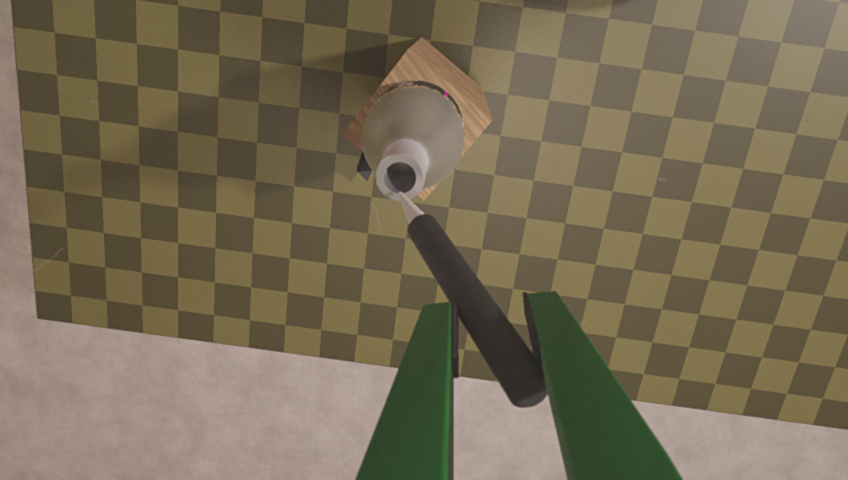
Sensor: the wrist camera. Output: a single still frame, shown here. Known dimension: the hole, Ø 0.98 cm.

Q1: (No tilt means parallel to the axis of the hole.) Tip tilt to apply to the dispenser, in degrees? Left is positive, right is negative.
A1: -21.6°
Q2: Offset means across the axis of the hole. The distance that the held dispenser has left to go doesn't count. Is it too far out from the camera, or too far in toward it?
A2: Too far out from the camera, 4.0 mm.
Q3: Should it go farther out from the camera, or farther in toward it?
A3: Farther in toward the camera, 4.0 mm.
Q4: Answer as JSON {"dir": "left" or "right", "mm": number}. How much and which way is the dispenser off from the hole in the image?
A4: {"dir": "right", "mm": 1.3}
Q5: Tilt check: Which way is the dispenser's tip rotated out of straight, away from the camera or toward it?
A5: The tip is rotated 2.3° toward the camera.
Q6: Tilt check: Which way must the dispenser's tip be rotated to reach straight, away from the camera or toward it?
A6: The tip must be rotated 2.3° away from the camera.
